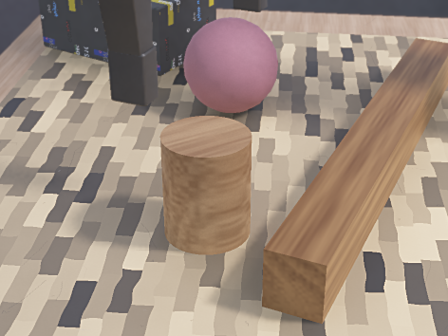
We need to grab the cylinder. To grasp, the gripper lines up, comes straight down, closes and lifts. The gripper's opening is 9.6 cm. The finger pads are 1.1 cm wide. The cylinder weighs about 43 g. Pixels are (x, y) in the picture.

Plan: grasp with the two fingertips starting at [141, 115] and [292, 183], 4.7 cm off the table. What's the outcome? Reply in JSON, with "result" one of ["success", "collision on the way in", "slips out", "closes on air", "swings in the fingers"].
{"result": "success"}
